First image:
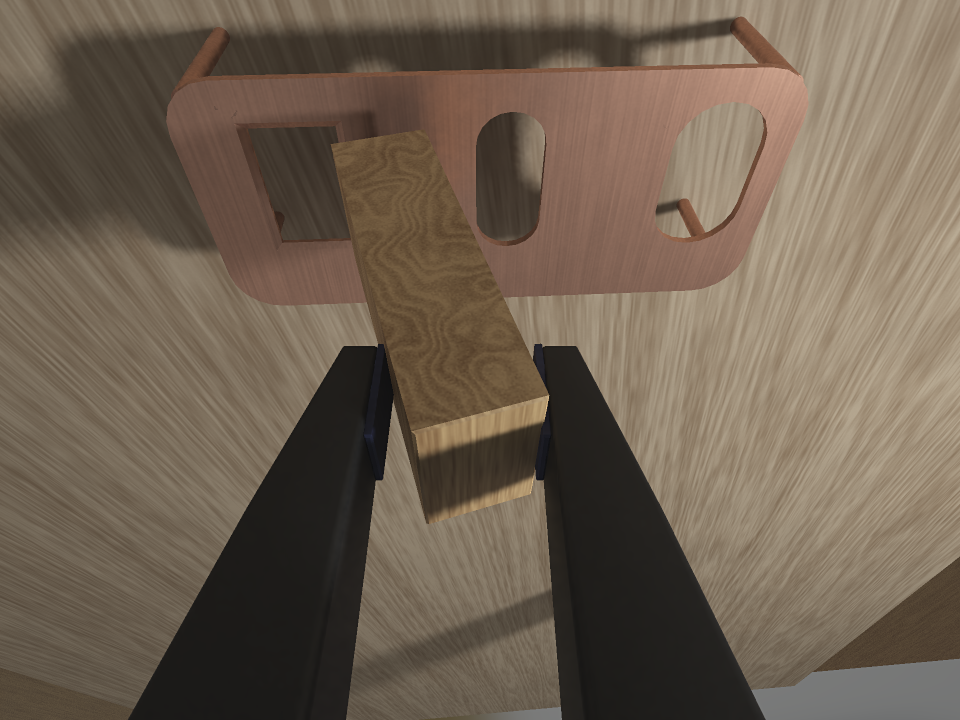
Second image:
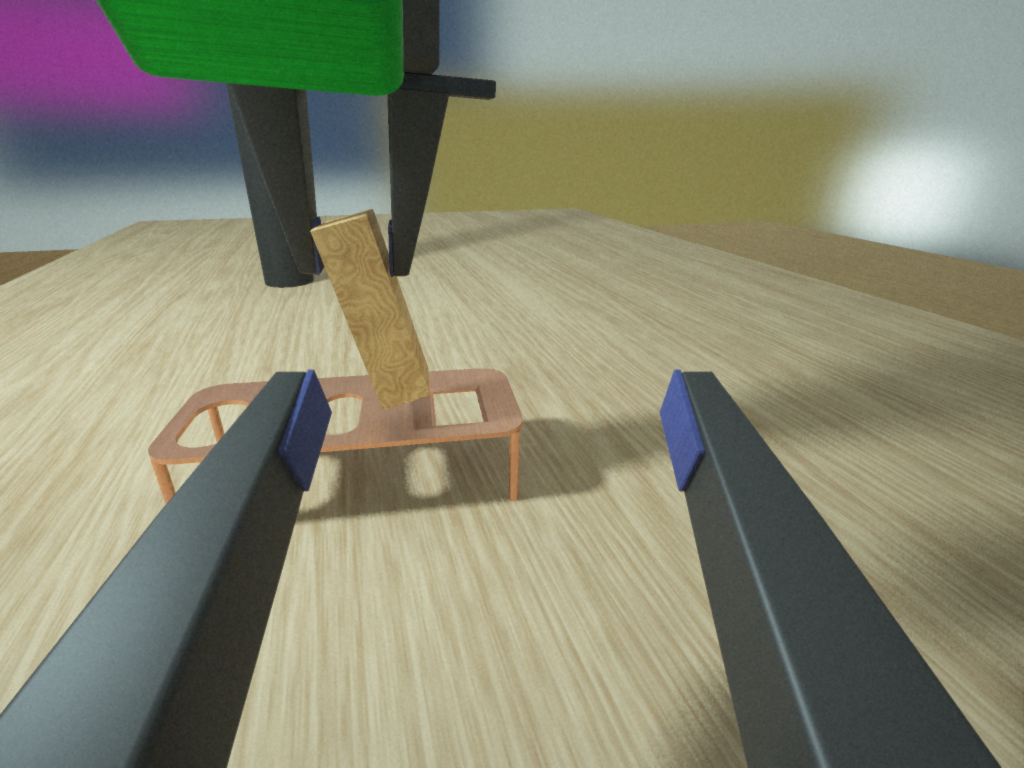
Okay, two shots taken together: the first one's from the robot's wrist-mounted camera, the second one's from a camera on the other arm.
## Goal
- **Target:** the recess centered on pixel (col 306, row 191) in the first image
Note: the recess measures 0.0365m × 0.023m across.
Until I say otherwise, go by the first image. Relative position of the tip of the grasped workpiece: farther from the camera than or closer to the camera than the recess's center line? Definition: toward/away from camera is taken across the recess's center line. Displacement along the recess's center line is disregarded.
closer
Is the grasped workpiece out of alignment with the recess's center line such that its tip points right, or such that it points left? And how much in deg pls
14.7 deg left
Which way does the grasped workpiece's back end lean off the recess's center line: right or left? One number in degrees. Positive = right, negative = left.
14.7
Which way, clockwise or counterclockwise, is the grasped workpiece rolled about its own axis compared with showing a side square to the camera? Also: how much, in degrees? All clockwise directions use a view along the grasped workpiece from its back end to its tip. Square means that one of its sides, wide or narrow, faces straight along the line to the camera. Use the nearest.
9.4 deg clockwise
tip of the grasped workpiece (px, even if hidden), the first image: (386, 198)
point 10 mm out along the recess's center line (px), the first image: (300, 212)
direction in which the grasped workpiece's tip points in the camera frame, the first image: [-0.30, -0.76, 0.58]
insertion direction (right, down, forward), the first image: [-0.05, -0.75, 0.65]
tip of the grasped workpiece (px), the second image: (407, 387)
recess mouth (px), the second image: (457, 404)
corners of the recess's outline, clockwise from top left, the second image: (433, 390), (475, 387), (484, 419), (436, 423)
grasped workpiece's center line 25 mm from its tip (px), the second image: (389, 340)
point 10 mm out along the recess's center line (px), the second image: (456, 386)
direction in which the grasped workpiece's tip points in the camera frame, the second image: [0.24, 0.88, 0.41]
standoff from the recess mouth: 14 mm
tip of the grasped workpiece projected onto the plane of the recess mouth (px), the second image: (409, 413)
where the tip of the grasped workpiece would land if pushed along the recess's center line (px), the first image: (389, 169)
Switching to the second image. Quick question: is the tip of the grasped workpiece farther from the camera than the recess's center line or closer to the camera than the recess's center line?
closer
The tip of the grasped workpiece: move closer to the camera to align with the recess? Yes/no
no
